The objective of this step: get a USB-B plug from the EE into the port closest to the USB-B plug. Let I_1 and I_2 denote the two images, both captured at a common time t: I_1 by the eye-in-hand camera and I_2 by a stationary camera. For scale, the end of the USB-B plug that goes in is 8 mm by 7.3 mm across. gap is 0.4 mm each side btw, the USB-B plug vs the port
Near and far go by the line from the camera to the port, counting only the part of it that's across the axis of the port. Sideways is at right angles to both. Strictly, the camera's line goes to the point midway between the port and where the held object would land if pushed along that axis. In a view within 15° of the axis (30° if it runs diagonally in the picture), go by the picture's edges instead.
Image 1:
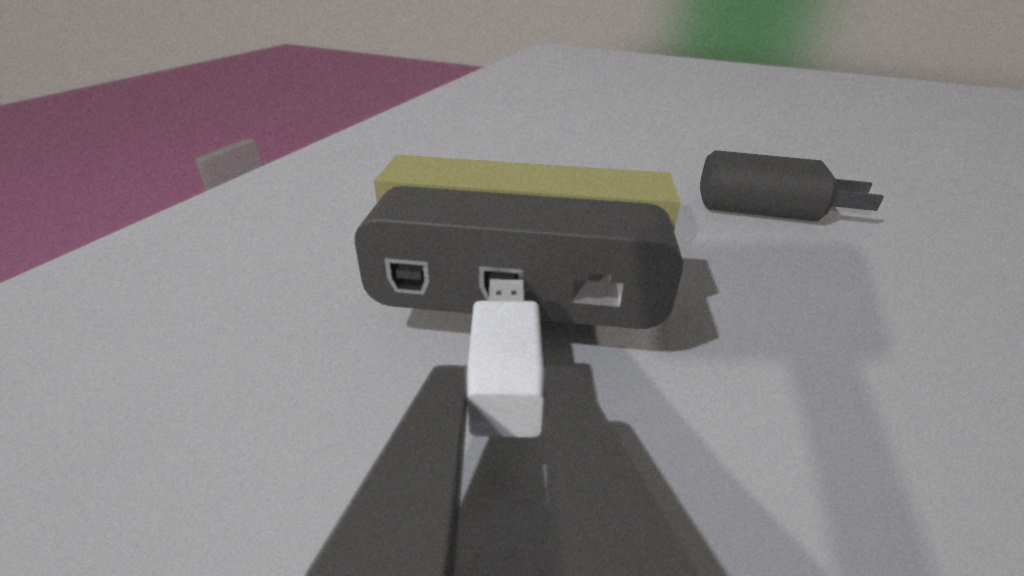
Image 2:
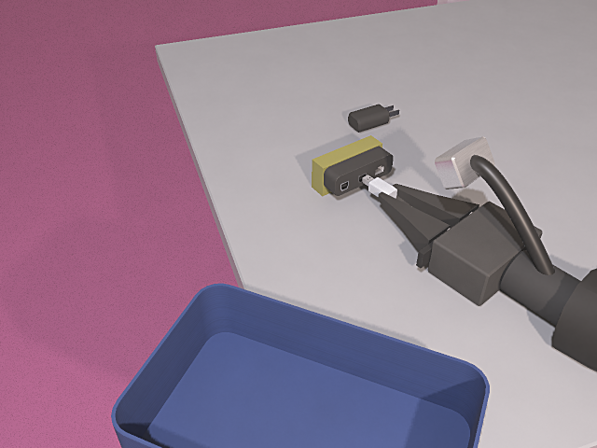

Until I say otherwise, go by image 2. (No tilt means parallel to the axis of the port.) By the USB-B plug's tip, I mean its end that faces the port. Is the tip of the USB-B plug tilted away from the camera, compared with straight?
No
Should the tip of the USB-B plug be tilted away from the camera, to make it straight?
Yes
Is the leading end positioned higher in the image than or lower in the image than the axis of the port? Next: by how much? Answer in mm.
1.0 mm higher
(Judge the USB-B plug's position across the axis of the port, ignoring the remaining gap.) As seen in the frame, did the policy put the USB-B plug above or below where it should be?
Above
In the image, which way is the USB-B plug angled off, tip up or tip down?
Tip down
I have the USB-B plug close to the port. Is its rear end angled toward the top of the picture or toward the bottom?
Top
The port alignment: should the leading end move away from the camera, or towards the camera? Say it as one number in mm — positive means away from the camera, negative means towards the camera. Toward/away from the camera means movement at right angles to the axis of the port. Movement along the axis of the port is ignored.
-1.3
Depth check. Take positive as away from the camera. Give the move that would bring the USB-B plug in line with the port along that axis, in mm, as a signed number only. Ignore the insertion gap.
-1.3
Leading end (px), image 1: (506, 291)
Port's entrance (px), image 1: (500, 285)
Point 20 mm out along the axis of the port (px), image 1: (488, 336)
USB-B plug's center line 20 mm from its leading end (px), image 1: (505, 345)
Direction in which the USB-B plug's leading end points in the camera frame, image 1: [0.00, -0.58, 0.82]
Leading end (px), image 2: (364, 178)
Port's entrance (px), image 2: (362, 178)
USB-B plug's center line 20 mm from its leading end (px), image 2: (378, 187)
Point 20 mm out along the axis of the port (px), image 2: (374, 187)
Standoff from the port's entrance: 2.1 mm
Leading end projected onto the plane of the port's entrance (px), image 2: (363, 178)
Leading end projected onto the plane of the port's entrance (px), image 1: (507, 286)
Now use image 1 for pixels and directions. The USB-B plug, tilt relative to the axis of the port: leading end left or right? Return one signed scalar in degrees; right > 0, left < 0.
-7
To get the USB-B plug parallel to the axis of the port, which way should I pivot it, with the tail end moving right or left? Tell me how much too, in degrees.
7 deg left
